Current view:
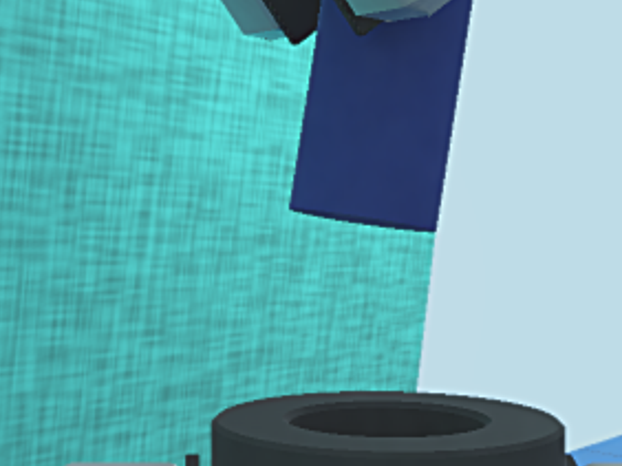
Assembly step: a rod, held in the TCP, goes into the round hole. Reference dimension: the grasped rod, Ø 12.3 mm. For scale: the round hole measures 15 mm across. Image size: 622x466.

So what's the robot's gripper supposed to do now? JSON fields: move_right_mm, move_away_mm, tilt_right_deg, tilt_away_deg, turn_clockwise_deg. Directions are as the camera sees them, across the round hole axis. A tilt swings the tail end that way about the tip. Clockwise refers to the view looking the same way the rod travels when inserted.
{"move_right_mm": 2.0, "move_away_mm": -9.5, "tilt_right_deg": -9, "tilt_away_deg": -6, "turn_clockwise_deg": 0}
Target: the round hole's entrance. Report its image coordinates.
(386, 418)
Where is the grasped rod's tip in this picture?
(362, 220)
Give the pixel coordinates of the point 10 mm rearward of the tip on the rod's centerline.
(381, 100)
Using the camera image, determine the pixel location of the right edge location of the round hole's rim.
(484, 419)
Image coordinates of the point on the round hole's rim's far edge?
(385, 401)
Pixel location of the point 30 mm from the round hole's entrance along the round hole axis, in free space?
(389, 23)
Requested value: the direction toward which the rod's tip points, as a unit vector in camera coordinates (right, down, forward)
[-0.16, 0.99, 0.00]
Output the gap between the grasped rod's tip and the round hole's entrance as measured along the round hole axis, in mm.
14.7
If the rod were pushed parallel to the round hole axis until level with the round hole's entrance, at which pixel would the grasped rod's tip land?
(361, 397)
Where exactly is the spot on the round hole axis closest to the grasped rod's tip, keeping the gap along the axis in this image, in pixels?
(387, 227)
